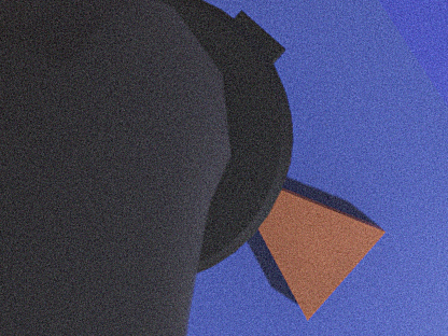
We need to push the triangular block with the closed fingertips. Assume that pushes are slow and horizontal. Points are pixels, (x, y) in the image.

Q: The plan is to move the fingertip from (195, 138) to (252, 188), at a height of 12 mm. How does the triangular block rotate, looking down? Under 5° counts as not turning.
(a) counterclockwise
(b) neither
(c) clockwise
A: b
